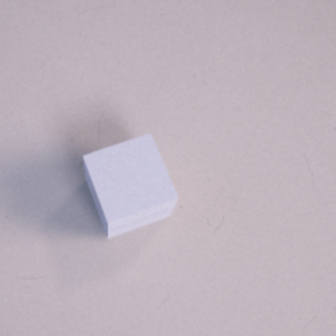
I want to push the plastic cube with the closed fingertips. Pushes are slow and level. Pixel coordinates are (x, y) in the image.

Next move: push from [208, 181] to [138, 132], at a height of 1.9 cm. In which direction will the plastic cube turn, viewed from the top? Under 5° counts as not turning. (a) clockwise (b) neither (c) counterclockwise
c
